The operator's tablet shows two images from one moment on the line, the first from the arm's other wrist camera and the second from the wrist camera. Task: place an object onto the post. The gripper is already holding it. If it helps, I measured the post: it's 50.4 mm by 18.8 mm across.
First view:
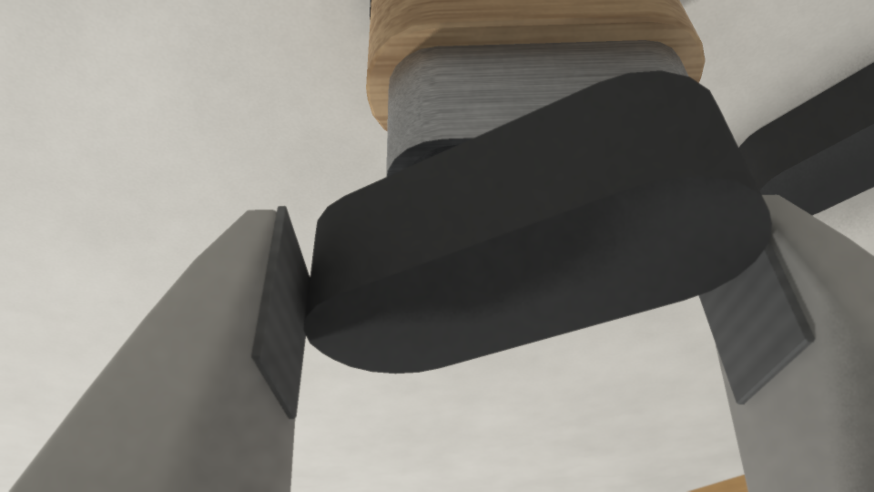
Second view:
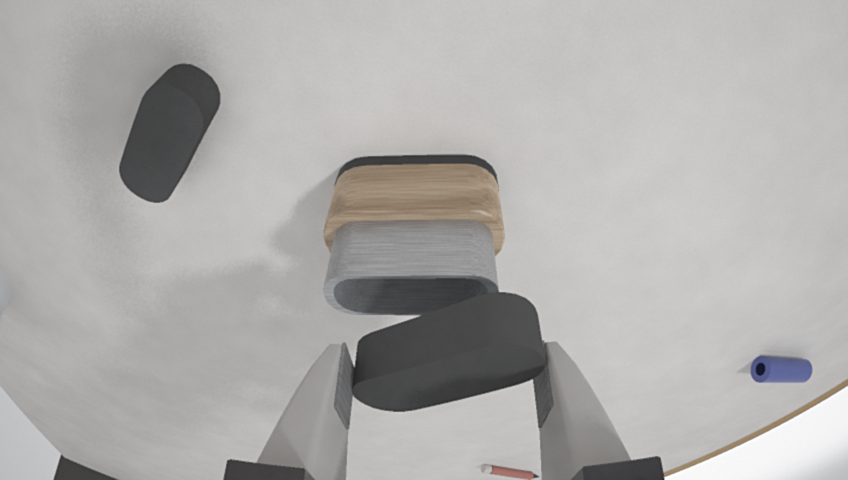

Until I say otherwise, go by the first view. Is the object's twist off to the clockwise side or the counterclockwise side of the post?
counterclockwise

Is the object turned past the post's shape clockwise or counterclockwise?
counterclockwise

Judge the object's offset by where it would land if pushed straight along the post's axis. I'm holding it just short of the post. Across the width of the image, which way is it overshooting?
To the left.

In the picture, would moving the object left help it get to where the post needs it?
No

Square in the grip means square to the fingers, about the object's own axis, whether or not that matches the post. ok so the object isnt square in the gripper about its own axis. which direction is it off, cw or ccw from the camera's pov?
ccw

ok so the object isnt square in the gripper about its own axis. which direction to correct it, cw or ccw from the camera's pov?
cw

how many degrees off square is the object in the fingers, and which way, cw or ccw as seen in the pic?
30° ccw

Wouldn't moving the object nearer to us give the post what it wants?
No

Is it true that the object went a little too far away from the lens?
No
